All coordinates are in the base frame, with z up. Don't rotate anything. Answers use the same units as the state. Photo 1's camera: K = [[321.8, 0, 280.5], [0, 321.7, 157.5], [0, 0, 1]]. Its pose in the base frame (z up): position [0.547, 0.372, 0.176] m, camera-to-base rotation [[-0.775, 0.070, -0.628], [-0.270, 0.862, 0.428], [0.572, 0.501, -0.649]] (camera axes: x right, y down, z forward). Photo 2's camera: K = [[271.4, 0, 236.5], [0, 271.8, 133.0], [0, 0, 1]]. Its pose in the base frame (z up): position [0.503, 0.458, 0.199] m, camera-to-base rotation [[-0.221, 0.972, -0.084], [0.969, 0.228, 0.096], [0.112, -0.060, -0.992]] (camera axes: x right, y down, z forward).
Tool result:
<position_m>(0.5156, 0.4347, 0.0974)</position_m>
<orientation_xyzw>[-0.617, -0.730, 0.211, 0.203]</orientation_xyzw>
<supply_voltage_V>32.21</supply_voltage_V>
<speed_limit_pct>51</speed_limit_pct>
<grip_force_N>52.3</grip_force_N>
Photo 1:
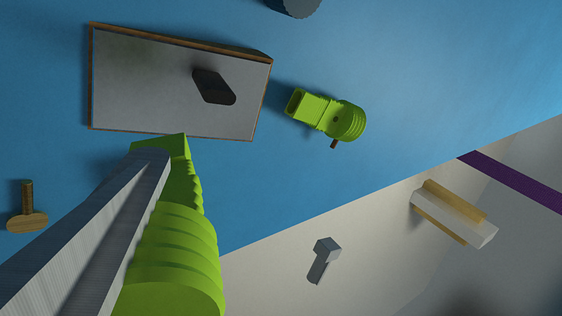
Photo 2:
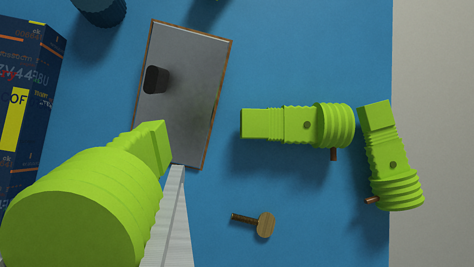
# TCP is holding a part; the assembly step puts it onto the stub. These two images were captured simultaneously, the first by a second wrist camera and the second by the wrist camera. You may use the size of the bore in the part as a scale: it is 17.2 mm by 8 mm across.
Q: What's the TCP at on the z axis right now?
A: 0.0974
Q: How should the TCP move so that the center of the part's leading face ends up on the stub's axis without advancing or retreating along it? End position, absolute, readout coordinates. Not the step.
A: (0.4900, 0.4197, 0.1035)
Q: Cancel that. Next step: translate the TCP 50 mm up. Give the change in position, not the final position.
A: (0.0000, 0.0000, 0.0500)
